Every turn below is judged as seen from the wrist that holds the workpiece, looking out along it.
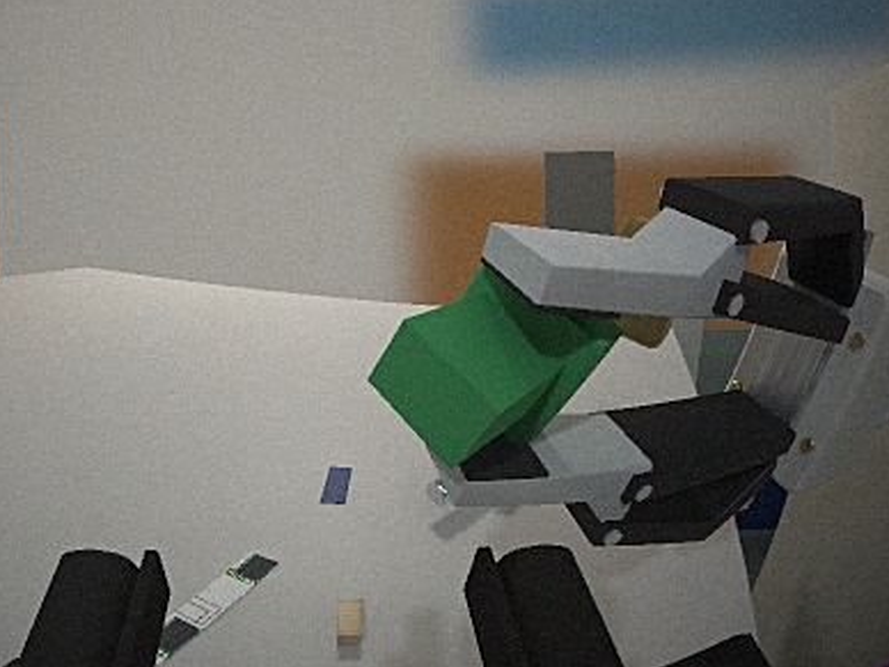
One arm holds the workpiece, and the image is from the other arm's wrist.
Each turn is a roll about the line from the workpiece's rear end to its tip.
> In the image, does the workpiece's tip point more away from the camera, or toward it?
toward
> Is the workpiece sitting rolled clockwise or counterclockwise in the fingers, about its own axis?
counterclockwise
